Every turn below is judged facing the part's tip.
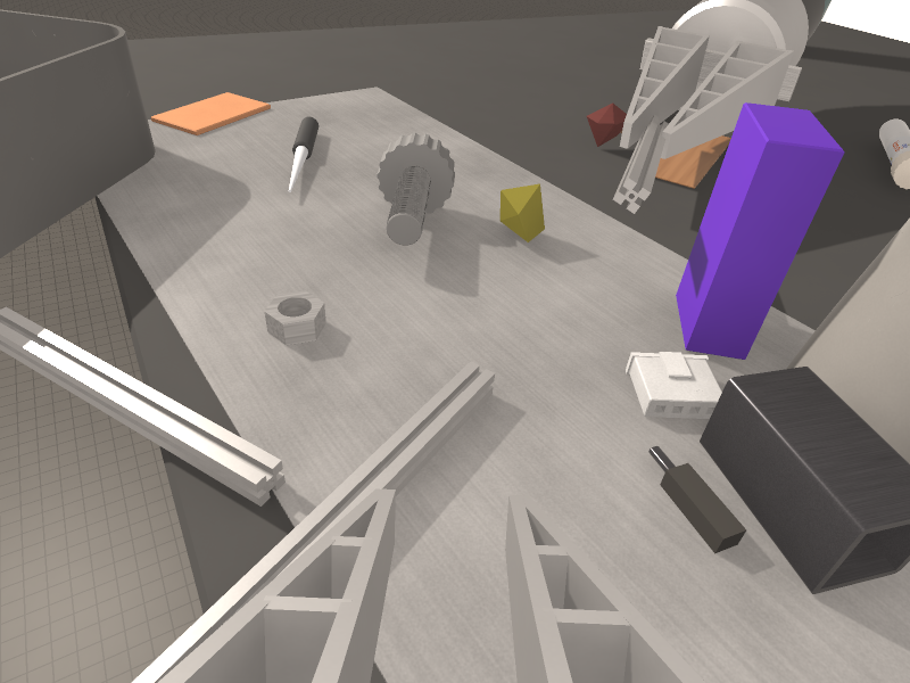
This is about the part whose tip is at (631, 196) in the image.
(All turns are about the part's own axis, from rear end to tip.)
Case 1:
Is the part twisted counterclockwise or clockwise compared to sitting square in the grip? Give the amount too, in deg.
clockwise, 21°
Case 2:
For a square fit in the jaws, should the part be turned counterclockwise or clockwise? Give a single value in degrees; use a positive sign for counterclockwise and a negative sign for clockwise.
21
